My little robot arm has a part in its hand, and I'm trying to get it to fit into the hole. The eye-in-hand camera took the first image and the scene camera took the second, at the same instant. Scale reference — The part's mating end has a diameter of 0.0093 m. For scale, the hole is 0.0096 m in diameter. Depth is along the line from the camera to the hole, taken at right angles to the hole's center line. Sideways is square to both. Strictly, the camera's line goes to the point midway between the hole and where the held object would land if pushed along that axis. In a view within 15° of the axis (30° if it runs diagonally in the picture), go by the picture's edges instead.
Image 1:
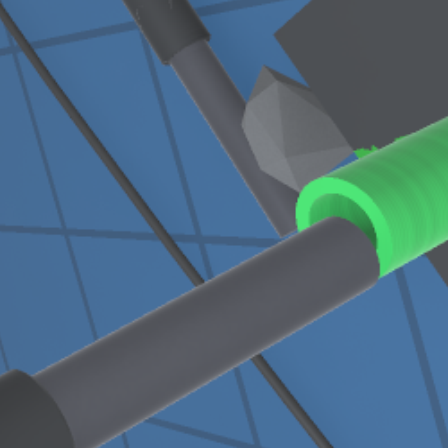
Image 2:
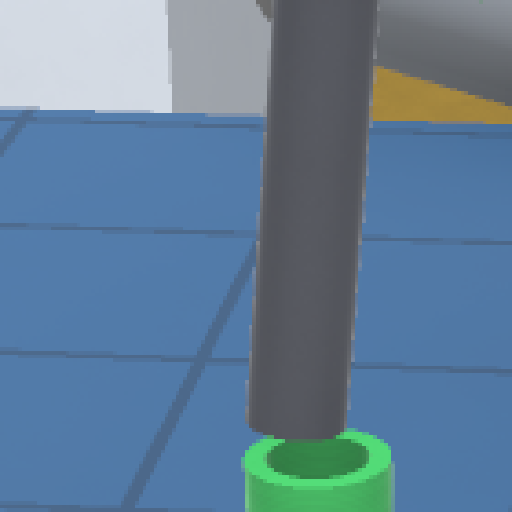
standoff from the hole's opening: 3 mm
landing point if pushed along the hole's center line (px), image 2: (297, 448)
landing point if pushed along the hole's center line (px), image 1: (361, 245)
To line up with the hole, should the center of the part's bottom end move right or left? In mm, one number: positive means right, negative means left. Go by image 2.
+2
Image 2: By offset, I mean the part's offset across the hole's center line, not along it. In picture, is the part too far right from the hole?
No
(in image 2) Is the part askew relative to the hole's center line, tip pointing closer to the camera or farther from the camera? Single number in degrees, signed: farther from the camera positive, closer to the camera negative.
-2
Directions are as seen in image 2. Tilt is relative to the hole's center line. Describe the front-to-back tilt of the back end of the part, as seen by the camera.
Leaning away from the camera
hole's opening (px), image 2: (317, 457)
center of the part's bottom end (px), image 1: (346, 252)
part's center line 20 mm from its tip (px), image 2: (311, 214)
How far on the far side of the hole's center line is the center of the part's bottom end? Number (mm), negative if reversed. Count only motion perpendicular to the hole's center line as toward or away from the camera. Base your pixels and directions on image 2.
+2
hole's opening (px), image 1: (342, 230)
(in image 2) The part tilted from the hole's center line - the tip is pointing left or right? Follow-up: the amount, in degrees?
6 degrees left
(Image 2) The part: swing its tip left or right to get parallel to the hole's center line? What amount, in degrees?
6 degrees right
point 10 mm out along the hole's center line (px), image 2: (314, 356)
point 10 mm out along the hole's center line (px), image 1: (286, 259)
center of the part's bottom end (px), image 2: (296, 422)
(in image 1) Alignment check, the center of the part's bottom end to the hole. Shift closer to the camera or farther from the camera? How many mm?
1 mm farther
